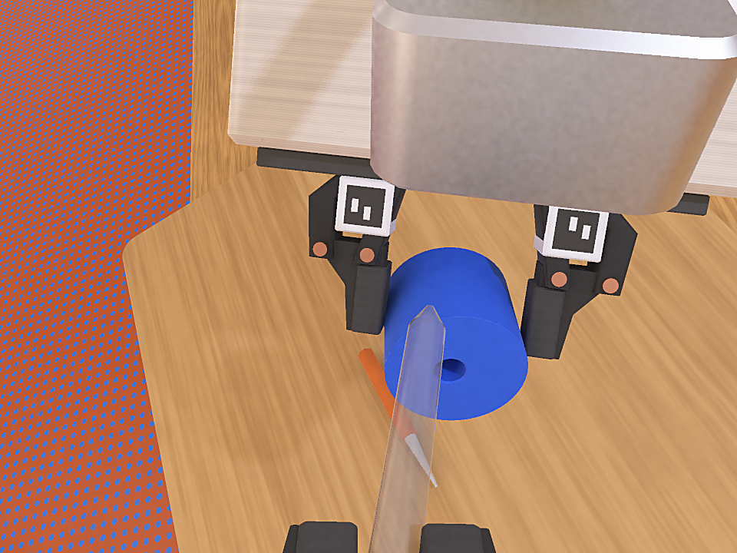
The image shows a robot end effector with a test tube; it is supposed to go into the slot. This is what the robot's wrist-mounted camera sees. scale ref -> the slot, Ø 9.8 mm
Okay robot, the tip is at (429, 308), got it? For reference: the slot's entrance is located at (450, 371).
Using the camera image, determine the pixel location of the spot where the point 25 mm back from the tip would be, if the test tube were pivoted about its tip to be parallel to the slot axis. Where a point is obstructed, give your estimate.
(437, 380)
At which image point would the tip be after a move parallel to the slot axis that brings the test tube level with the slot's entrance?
(425, 265)
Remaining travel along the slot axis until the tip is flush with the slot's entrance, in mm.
18.7 mm
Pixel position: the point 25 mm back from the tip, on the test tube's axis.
(419, 382)
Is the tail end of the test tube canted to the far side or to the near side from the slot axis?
Far side
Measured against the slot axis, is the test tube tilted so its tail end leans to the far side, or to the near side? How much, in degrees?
2° to the far side
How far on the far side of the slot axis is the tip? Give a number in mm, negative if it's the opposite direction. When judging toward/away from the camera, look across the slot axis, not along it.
-40.9
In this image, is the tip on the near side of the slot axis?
Yes
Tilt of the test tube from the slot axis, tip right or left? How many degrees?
9° right
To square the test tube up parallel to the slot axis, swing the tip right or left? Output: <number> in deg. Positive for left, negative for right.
9
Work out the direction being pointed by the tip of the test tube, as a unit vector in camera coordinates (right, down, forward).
[0.17, -0.61, 0.77]
